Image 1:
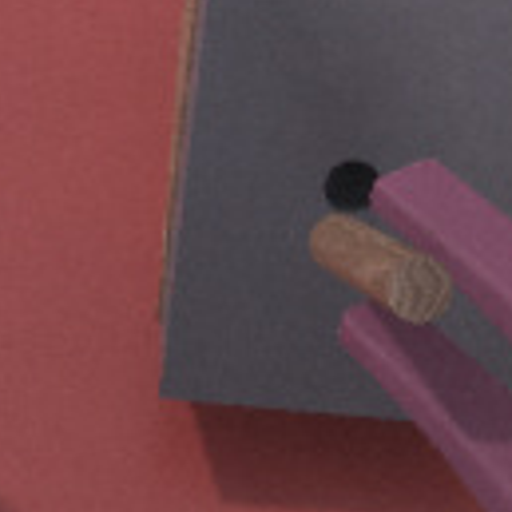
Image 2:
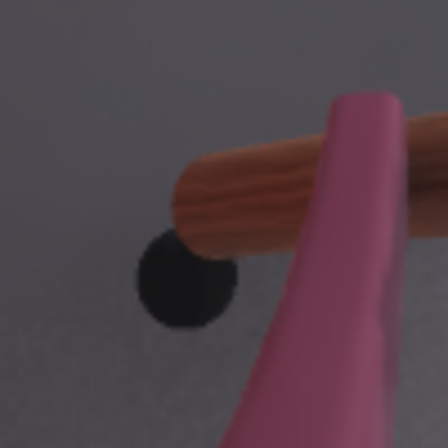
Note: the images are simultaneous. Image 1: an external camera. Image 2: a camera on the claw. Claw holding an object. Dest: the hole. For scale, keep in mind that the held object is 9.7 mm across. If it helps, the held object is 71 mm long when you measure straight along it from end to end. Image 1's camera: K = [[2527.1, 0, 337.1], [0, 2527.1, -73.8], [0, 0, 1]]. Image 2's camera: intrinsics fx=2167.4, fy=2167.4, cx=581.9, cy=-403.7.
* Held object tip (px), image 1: [337, 242]
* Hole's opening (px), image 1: [352, 187]
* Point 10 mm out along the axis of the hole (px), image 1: [356, 210]
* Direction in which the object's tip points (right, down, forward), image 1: [-0.16, 0.03, 0.99]
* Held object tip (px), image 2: [218, 205]
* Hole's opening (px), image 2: [187, 277]
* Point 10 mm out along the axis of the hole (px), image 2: [199, 266]
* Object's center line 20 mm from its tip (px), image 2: [326, 190]
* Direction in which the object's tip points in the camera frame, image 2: [-0.60, 0.28, 0.75]
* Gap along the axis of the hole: 24.2 mm
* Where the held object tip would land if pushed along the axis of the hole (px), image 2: [186, 236]
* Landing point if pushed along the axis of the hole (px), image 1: [330, 185]
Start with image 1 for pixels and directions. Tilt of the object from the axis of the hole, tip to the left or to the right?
Left
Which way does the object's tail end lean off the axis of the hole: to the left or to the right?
Right
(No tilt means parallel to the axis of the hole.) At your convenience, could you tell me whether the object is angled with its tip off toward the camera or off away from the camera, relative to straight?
Away
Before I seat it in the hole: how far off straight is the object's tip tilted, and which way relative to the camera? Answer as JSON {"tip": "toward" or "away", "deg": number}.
{"tip": "away", "deg": 18}
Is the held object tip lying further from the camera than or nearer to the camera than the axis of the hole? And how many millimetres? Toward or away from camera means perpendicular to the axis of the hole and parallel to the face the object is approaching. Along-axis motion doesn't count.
0.9 mm nearer
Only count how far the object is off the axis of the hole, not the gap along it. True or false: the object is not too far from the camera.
True
